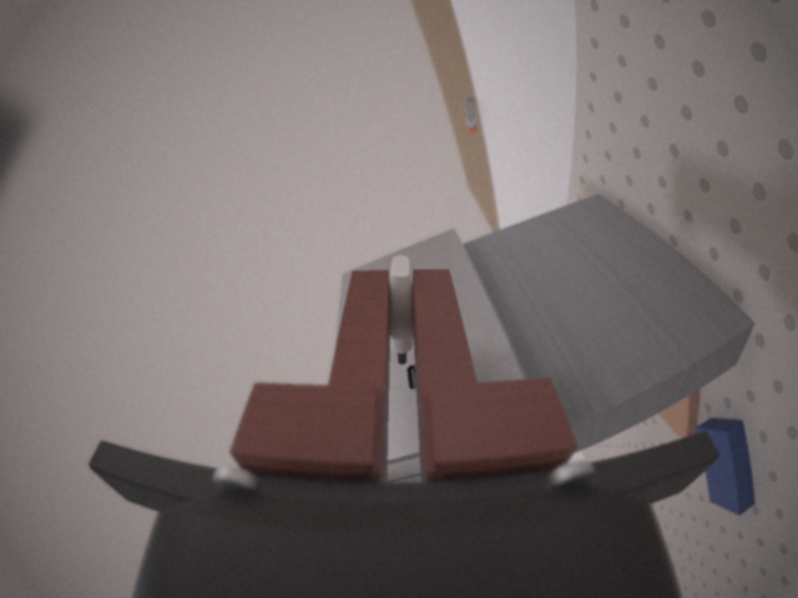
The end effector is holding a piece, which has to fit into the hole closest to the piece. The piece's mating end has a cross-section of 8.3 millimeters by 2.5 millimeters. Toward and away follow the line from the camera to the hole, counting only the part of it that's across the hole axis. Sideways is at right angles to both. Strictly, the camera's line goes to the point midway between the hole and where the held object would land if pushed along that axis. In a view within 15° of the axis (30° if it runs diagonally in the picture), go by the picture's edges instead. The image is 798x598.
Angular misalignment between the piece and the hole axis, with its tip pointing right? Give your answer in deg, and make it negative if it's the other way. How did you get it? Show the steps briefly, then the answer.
Tip at [402, 354]
20 mm back along its center line: [401, 292]
If it were straight, that would be at [369, 300]
The difference has a component of 31.4 px right
At about 4.27 px/mm, that's 31.4 / 4.27 = 7.4 mm
Its back end leans asin(7.4 / 20) = 22° that way, so its tip points left
=> -22
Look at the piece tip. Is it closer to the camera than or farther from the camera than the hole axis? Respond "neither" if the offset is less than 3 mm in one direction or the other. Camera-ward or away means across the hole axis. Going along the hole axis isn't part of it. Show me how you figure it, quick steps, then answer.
Tip at [402, 354], hole at [412, 376]
Gap along the axis ≈ 5.3 mm
Pushed straight in, it lands at [409, 366]
Its miss has a component of 10.6 px farther from the camera
Scale that way ≈ 2.6 px/mm
Offset = 10.6 / 2.6 = 4.1 mm
=> farther
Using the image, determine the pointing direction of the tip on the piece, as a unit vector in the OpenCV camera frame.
[0.01, 0.82, 0.57]
